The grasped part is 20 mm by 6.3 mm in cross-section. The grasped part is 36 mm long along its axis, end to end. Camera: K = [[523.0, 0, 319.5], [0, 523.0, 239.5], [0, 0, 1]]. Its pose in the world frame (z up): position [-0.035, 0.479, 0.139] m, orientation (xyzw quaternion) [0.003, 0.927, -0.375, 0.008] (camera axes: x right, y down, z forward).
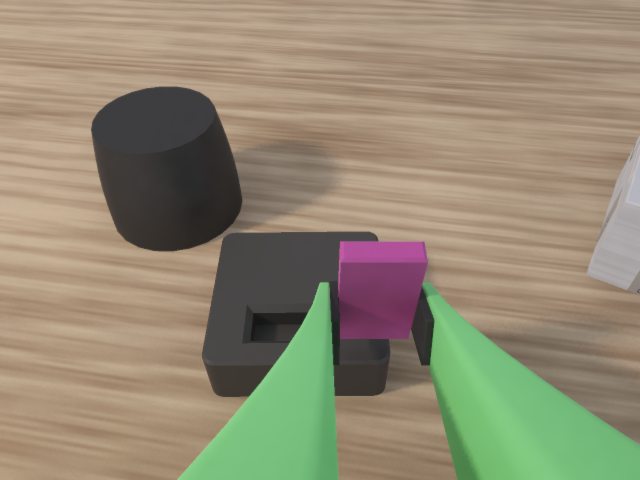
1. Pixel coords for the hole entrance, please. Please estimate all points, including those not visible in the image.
(290, 322)
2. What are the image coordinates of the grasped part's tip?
(371, 330)
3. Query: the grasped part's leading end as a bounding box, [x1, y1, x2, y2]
[339, 323, 404, 337]
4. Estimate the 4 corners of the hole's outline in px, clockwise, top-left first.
(252, 309), (329, 308), (330, 336), (249, 337)
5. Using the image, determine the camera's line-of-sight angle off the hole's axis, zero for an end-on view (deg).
35
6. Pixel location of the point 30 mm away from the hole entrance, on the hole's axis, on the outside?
(284, 256)
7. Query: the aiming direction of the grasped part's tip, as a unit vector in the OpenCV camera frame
[0.00, 0.65, 0.76]
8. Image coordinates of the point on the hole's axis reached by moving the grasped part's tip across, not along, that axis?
(288, 307)
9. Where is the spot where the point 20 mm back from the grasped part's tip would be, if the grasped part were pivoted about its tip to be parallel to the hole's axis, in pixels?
(376, 286)
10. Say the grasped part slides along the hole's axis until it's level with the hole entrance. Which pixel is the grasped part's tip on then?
(370, 345)
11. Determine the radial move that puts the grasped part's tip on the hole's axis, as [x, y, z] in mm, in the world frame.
[23.9, -8.3, 0.0]
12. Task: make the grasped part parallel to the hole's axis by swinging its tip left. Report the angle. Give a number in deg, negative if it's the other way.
-1
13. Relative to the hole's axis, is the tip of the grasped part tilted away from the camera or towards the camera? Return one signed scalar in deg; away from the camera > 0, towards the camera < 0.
+4
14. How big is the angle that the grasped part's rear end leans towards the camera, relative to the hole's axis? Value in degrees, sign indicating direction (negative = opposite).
+4
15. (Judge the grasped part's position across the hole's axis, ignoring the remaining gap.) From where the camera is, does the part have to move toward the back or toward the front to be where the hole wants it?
back
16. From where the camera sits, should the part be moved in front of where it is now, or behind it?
behind
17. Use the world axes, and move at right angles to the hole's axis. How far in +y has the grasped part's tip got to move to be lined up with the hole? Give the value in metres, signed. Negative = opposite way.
-0.0083
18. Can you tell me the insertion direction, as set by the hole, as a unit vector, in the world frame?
[0.00, 0.00, -1.00]
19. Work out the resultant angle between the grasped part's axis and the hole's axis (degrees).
4
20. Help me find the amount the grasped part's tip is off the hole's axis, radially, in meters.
0.0253
